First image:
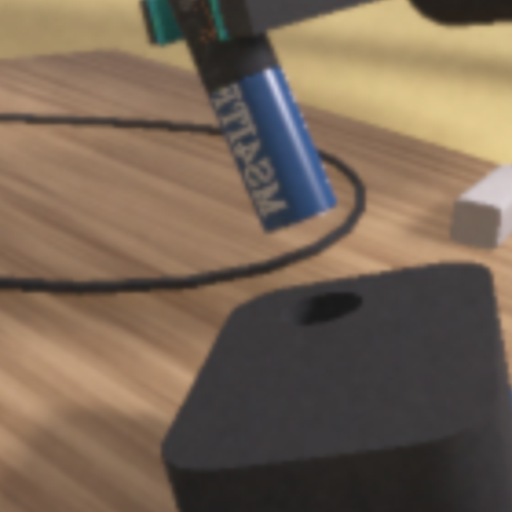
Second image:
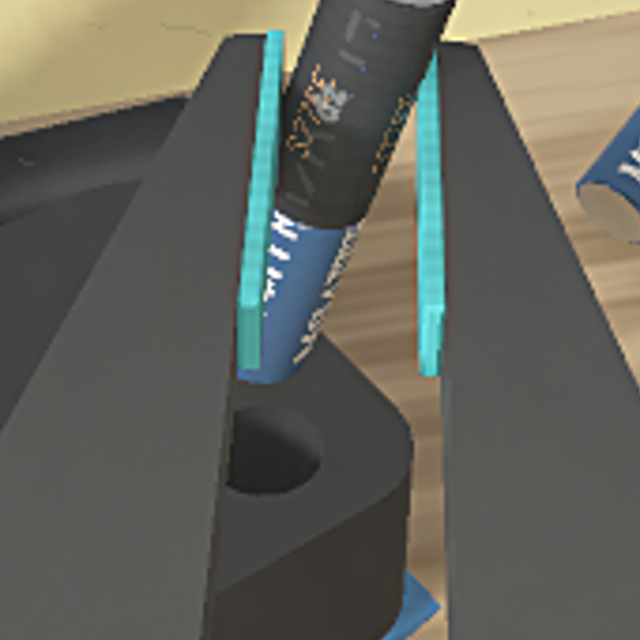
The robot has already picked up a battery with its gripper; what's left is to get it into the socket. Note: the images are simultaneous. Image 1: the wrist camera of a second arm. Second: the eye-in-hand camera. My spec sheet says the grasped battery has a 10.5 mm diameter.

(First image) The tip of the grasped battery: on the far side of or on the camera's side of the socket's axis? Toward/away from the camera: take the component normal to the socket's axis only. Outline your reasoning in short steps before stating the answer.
The first image: tip at [301, 220], socket at [321, 308]
The second image: tip at [252, 342], socket at [264, 449]
Let g be the gap along the axis, d the offset away from the first image's camera, and s the offset to the right in the first image
s ≈ 0.1 mm
In the first image it looks 11.8 mm out along the axis: 0.94 g + 0.34 d = 11.8
In the second image it looks 9.6 mm out along the axis: 0.68 g - 0.51 d - 0.53 s = 9.6
Solving: g = 13.1 mm, d = -1.5 mm
Answer: Camera's side
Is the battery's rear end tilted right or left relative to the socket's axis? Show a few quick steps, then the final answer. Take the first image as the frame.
Tip at [301, 220]
20 mm back along its center line: [243, 80]
If it were straight, that would be at [268, 73]
The difference has a component of 25.7 px left
At about 7.7 px/mm, that's 25.7 / 7.7 = 3.3 mm
Its rear end leans asin(3.3 / 20) = 9° that way, so its tip points right
Answer: Left
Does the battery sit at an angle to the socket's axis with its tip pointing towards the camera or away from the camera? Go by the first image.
Towards
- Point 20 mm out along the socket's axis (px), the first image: [289, 168]
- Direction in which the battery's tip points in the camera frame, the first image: [0.38, 0.92, 0.04]
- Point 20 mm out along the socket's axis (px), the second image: [265, 295]
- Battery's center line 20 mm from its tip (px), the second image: [314, 186]
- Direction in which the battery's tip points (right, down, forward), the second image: [-0.30, 0.80, 0.52]
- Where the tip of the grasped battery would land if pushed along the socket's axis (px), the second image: [252, 441]
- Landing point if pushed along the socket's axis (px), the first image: [322, 312]
